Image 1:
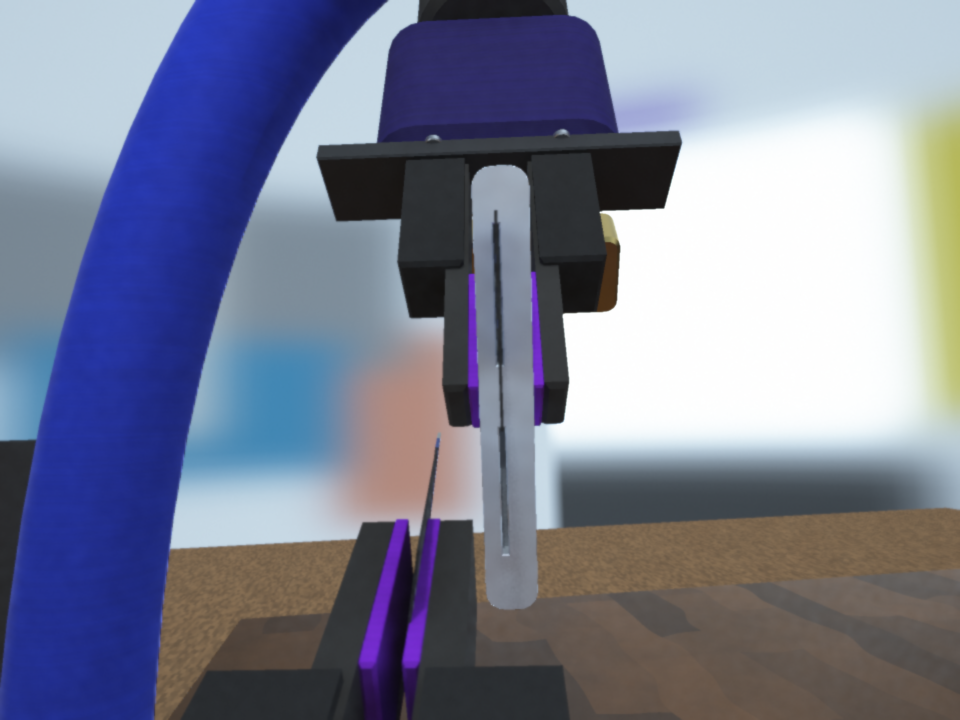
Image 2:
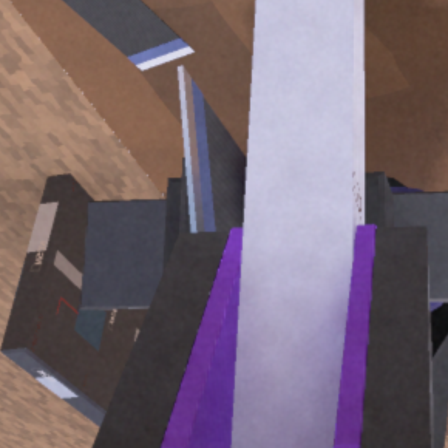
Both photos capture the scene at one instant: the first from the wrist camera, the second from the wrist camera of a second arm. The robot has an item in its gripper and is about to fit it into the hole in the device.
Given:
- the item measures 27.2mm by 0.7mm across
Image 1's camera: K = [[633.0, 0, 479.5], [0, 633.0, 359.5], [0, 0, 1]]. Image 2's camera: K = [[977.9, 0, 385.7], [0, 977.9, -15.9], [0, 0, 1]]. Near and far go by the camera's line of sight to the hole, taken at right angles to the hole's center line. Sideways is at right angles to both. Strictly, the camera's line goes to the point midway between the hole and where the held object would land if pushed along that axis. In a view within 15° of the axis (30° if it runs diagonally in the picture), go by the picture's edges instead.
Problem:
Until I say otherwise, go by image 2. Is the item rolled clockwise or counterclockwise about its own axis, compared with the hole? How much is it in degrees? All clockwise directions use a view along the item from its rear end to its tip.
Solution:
clockwise, 9°
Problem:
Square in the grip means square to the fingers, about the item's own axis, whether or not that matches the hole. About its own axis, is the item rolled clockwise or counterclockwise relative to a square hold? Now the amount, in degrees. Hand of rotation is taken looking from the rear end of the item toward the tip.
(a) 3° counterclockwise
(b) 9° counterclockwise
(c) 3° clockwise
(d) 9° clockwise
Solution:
d
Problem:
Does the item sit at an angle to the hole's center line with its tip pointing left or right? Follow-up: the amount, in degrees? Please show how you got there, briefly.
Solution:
Tip at [188, 166]
30 mm back along its center line: [242, 227]
If it were straight, that would be at [235, 226]
The difference has a component of 6.2 px right
At about 6.91 px/mm, that's 6.2 / 6.91 = 0.9 mm
Its rear end leans asin(0.9 / 30) = 2° that way, so its tip points left
=> left, 2°
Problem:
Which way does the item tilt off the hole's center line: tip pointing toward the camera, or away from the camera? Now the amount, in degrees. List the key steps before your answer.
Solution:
Tip at [188, 166]
30 mm back along its center line: [242, 227]
If it were straight, that would be at [235, 226]
The difference has a component of 4.5 px toward the camera
At about 6.44 px/mm, that's 4.5 / 6.44 = 0.7 mm
Its rear end leans asin(0.7 / 30) = 1° that way, so its tip points away from the camera
=> away, 1°
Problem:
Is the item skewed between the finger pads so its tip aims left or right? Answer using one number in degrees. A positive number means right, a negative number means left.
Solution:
-2
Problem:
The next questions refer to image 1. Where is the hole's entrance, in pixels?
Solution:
[503, 492]
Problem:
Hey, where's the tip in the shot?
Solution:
[431, 495]
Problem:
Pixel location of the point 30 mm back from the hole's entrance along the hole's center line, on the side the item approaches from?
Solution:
[506, 562]
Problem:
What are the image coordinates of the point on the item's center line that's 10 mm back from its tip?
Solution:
[428, 514]
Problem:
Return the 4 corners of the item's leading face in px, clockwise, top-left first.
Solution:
[437, 434], [440, 435], [426, 554], [423, 553]
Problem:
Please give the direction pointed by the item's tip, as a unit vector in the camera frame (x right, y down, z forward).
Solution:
[-0.01, -0.17, 0.99]
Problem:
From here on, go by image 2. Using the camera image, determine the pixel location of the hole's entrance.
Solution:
[309, 161]
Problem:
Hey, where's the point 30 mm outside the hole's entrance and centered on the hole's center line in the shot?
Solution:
[334, 222]
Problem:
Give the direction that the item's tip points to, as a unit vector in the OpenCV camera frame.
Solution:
[-0.09, -0.47, -0.88]
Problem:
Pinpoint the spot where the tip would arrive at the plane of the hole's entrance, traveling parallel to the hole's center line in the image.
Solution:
[187, 164]
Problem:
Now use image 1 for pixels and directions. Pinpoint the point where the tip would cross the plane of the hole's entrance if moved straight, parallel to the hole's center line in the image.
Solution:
[432, 494]
